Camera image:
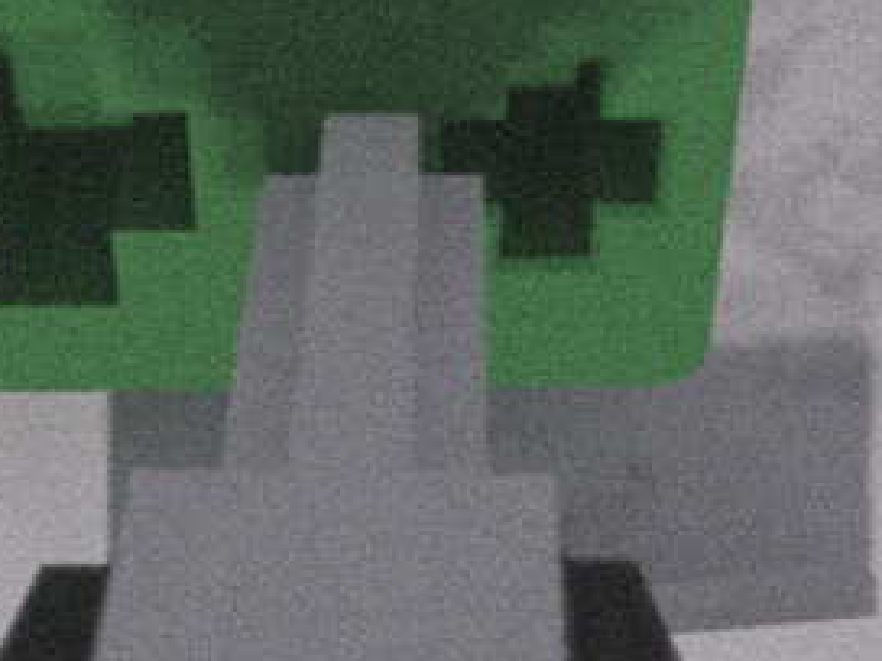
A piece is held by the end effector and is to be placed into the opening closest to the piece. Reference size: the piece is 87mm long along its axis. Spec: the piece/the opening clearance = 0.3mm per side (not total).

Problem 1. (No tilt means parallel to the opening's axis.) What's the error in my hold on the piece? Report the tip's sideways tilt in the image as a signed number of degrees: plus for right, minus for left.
2°
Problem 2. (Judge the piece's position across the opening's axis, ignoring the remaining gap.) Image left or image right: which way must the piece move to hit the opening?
Image right
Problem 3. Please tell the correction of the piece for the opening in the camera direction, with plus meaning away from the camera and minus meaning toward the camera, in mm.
-1 mm
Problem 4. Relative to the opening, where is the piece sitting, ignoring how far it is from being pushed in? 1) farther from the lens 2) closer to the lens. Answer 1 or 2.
1
